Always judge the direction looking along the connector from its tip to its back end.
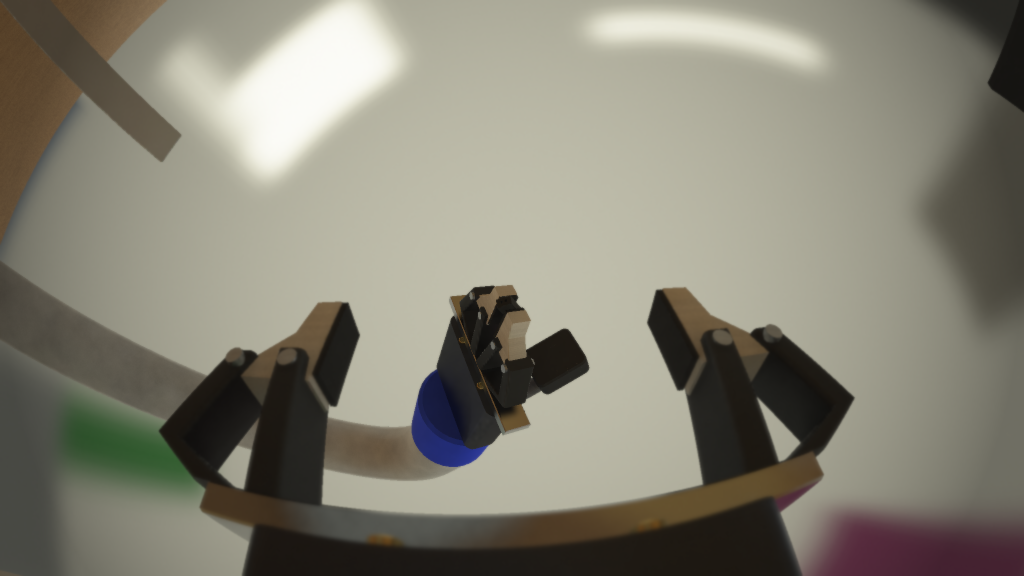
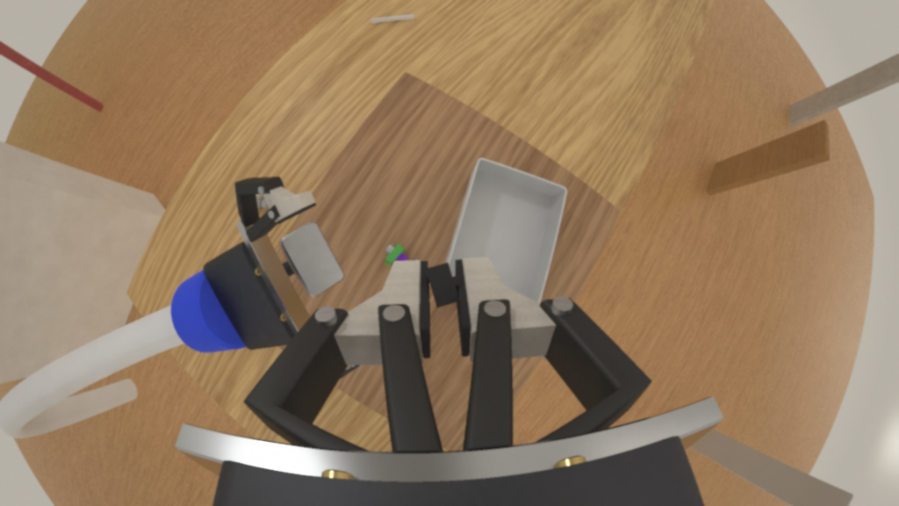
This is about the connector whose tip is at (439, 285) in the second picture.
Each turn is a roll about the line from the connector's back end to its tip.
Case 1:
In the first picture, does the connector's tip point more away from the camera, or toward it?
Toward
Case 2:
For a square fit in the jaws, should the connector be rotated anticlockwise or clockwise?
Anticlockwise
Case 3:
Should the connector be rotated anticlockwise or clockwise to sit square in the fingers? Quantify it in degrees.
Anticlockwise, 14°
